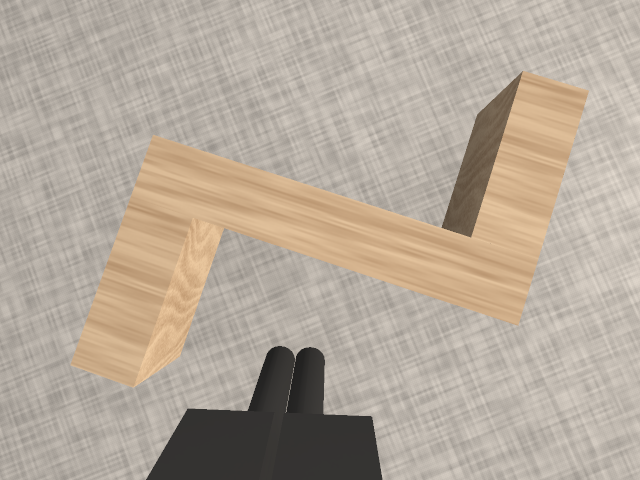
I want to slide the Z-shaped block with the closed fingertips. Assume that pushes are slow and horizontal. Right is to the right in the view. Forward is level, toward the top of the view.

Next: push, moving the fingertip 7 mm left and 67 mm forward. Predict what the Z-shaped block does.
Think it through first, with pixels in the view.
The push goes from (295, 359) to (275, 164).
In the view, it goes mostly up.
The center of mass is at (330, 231).
The push's line passes left of the center of mass.
Pushing up, left of the center of mass, turns it clockwise.
Answer: It slides, and turns clockwise by about 25° (seen from above).

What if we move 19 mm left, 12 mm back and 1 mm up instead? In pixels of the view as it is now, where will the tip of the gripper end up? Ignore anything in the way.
(239, 396)
